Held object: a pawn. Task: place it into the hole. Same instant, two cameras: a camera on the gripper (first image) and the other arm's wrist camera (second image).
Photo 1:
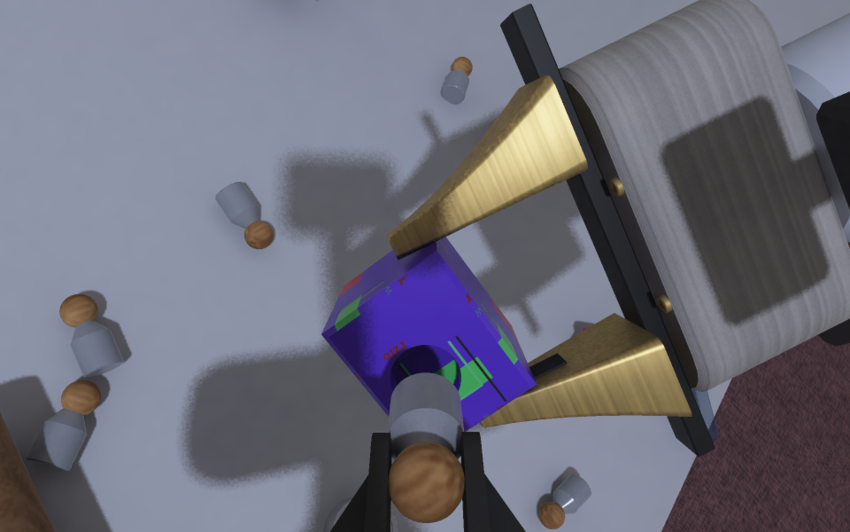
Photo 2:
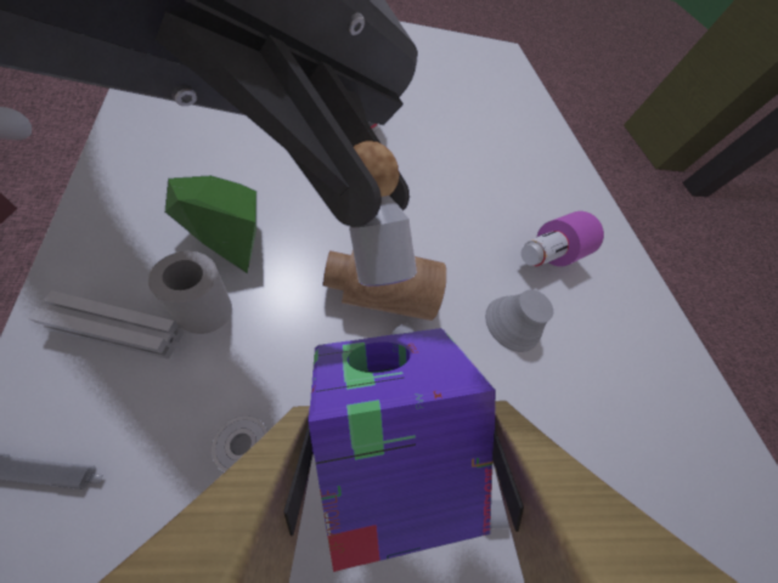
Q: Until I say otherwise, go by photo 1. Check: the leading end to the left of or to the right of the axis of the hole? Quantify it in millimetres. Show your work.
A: Leading end at x=425, y=402, hole at x=425, y=378
Gap along the axis ≈ 23.7 mm
Pushed straight in, it lands at x=425, y=361
Its miss has a component of 0.3 px left
Scale that way ≈ 3.9 px/mm
Offset = 0.3 / 3.9 = 0.1 mm
Answer: 0.1 mm left

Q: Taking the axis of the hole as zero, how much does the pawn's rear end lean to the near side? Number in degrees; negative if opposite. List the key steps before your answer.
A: If it were straight, the pawn would be seen about 26° from end-on
It's seen about 32° from end-on
Its rear end leans 32 - 26 = 6° to the far side, so its leading end points to the near side
Answer: -6

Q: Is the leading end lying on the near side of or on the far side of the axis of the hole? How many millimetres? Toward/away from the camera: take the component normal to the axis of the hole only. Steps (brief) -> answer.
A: Photo 1: leading end at x=425, y=402, hole at x=425, y=378
Photo 2: leading end at x=388, y=278, hole at x=378, y=356
Let g be the gap along the axis, d the offset away from photo 1's camera, and s the offset to the right in photo 1
s ≈ -0.1 mm
In photo 1 it looks 5.2 mm out along the axis: 0.4 g + 0.92 d = 5.2
In photo 2 it looks 19.8 mm out along the axis: 0.88 g + 0.23 d - 0.41 s = 19.8
Solving: g = 23.7 mm, d = -4.6 mm
Answer: 4.6 mm to the near side
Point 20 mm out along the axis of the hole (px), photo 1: x=426, y=414
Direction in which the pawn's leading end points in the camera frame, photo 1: [0.00, -0.34, 0.94]
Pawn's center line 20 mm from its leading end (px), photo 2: x=375, y=200
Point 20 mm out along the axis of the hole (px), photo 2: x=373, y=290
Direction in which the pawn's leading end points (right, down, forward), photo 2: [0.16, 0.95, 0.25]
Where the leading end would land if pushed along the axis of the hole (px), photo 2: x=393, y=358

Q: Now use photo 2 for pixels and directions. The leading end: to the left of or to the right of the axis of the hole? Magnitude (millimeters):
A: 4.1 mm right

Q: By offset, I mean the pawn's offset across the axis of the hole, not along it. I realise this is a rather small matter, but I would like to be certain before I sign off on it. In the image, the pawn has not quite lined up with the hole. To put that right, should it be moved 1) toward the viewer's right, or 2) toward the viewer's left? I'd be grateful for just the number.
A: 2
